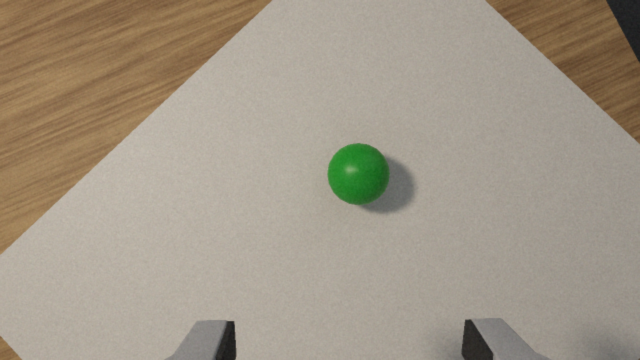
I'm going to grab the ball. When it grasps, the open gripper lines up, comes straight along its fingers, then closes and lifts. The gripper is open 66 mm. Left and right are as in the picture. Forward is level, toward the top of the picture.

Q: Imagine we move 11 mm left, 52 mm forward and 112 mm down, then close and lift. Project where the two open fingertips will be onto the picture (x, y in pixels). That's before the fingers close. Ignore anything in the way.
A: (257, 186) and (369, 186)

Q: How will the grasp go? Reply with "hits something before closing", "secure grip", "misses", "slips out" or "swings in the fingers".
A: hits something before closing
